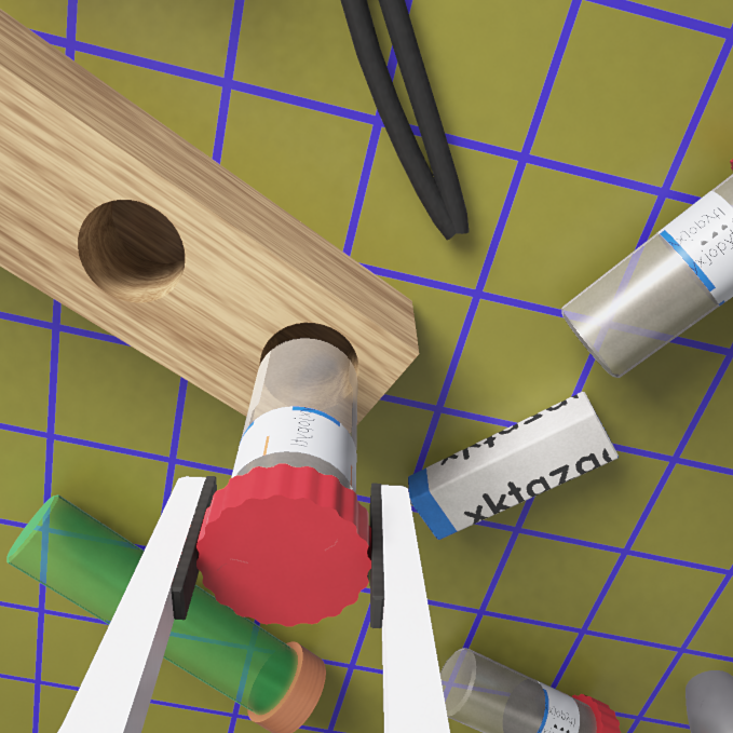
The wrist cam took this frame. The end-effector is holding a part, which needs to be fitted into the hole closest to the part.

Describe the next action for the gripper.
It's lined up and straight, so slide it straight in.
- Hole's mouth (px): (309, 368)
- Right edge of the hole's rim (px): (358, 375)
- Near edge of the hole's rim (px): (315, 323)
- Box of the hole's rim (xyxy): [259, 322, 359, 410]
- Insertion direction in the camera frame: [0.02, -0.49, 0.87]
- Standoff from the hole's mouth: 0.69 cm
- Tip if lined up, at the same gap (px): (307, 380)
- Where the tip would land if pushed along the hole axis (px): (309, 368)
